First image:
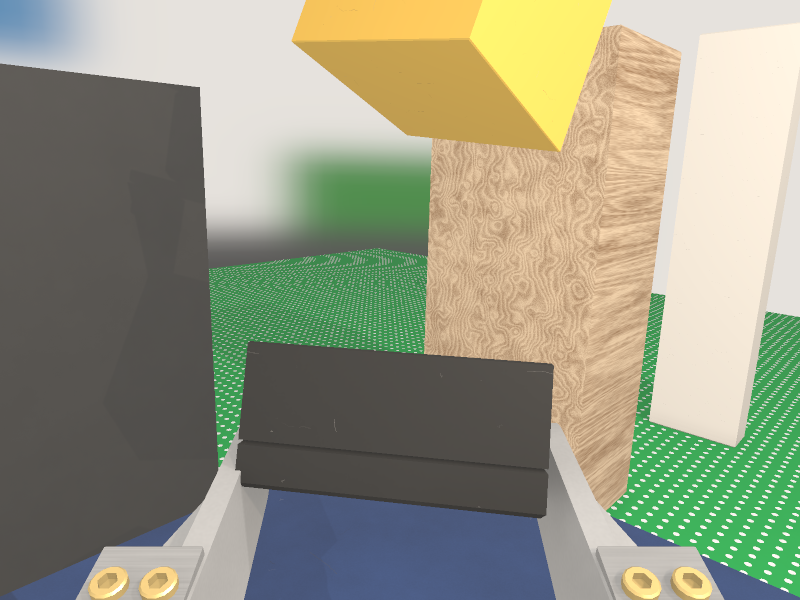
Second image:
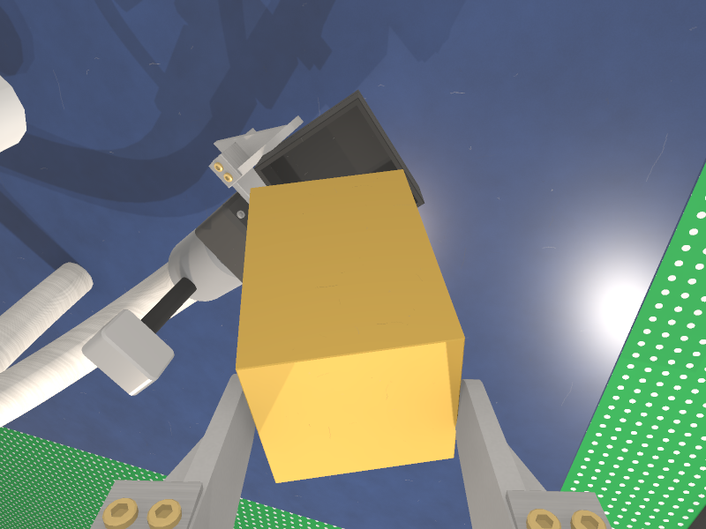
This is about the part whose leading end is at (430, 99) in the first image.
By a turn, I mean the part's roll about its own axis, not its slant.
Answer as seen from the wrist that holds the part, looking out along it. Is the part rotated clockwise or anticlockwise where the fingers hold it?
Anticlockwise

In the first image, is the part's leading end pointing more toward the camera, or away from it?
Toward

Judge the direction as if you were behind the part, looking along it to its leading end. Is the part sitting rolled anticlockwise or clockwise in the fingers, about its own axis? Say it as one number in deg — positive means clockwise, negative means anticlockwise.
-5
